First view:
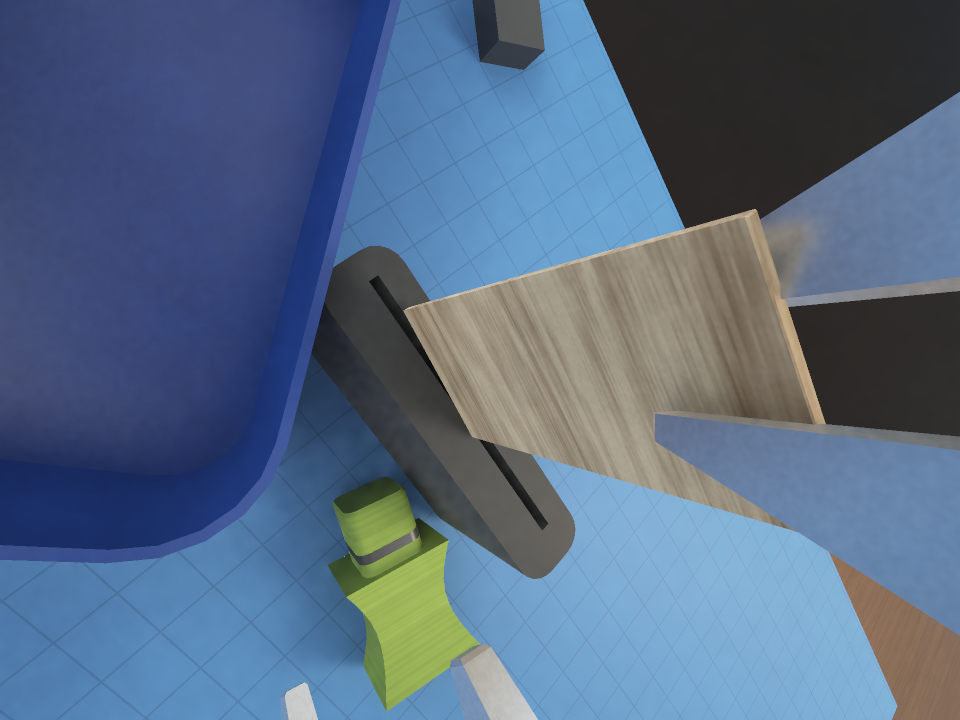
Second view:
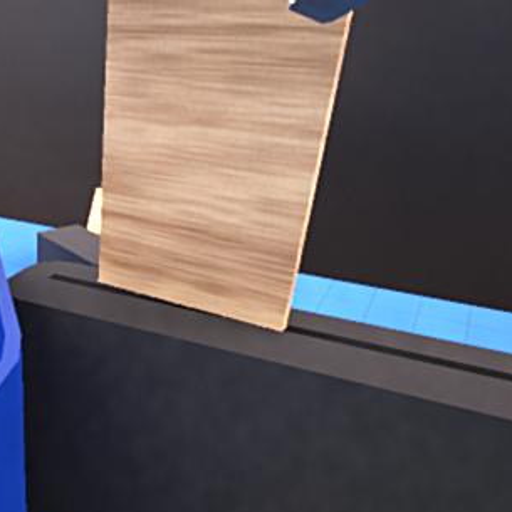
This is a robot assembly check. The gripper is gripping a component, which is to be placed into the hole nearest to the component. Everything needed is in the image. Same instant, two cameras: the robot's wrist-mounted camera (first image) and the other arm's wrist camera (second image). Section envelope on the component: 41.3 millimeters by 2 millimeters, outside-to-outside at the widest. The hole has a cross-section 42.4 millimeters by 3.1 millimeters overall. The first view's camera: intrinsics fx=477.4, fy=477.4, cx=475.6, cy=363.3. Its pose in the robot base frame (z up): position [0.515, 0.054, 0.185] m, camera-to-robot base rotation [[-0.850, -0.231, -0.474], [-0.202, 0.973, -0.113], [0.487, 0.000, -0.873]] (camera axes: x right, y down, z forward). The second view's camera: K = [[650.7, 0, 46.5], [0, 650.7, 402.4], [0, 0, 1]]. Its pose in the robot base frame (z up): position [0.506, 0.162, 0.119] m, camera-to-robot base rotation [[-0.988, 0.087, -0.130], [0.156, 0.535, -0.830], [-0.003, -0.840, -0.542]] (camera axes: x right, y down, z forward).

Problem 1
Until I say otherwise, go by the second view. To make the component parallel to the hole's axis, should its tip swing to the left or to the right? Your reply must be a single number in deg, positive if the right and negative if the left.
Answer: 0
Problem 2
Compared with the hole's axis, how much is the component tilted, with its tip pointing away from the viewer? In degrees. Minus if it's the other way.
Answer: 0
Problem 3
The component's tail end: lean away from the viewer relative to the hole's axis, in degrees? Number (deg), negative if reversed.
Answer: 0
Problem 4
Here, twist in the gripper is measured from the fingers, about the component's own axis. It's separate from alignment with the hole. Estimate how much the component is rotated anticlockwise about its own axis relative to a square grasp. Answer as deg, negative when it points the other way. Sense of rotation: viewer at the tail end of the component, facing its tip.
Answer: 31
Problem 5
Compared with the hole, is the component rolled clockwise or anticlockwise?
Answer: Clockwise
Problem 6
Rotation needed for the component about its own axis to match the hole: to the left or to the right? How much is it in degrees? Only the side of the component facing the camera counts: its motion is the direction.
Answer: 6° right
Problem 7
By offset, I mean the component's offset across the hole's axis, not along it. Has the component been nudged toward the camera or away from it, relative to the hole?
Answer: Toward it
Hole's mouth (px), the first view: [418, 344]
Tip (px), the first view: [441, 374]
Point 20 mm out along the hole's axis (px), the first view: [451, 341]
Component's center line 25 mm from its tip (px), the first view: [485, 376]
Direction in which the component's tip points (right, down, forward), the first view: [-0.48, 0.00, 0.88]
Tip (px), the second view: [185, 303]
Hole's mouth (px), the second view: [136, 294]
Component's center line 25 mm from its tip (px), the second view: [199, 179]
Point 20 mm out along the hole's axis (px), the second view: [143, 200]
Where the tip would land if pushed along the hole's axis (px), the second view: [185, 304]
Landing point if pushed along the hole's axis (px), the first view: [441, 374]
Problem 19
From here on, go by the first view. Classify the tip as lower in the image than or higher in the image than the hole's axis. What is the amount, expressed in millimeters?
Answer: 8.5 mm lower
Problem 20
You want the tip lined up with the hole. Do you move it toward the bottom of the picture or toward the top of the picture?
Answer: Up
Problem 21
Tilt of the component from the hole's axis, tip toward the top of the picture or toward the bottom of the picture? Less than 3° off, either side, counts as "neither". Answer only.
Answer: neither
